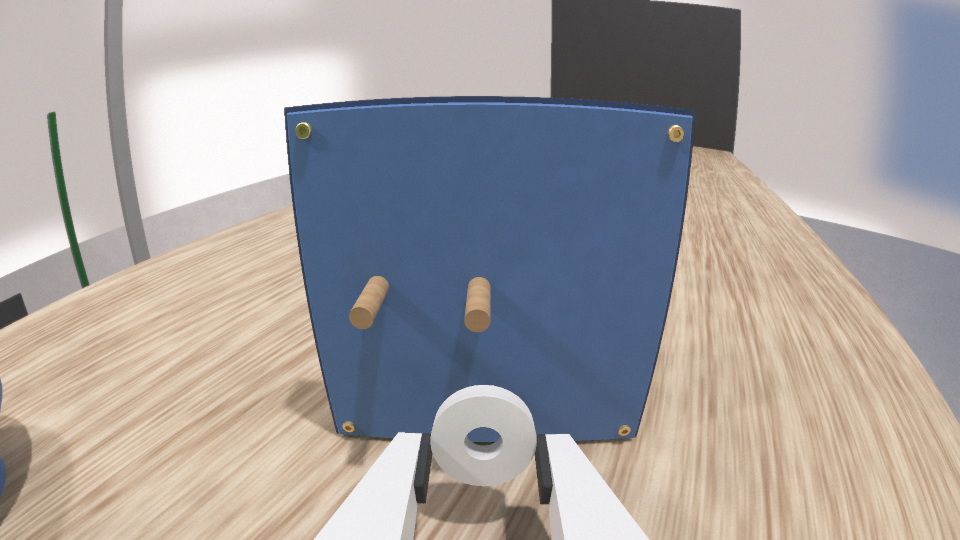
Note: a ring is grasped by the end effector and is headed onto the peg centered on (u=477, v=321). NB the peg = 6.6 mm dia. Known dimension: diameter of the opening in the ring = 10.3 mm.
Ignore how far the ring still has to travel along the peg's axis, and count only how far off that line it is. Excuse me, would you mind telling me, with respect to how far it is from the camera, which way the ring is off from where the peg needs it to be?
Too far from the camera
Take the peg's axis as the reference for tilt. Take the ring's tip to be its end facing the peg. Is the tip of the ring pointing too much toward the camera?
No
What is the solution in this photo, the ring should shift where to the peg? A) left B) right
A
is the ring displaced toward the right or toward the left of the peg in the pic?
toward the right
